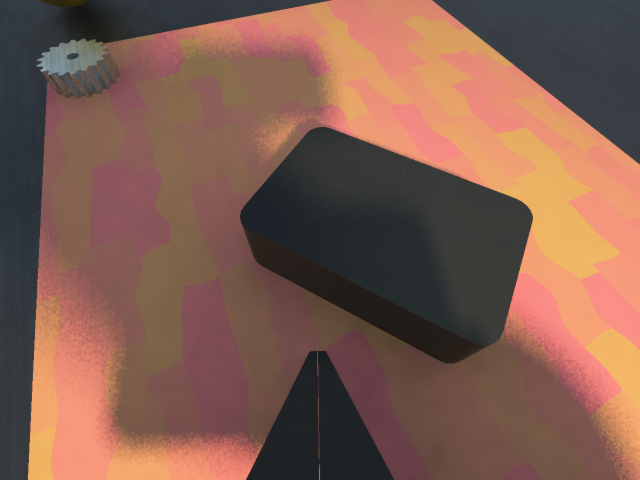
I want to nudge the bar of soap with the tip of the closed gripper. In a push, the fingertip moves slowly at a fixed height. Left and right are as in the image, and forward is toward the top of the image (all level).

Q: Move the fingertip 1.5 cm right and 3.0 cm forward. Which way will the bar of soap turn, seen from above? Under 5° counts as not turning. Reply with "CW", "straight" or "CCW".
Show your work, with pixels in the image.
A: The push goes from (317, 356) to (360, 270).
In the image, it goes mostly up.
The center of mass is at (380, 233).
The push's line passes through the center of mass.
Pushing up, through the center of mass, slides it with almost no turn.
Answer: straight

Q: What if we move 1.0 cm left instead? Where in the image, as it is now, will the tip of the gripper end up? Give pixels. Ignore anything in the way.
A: (286, 356)
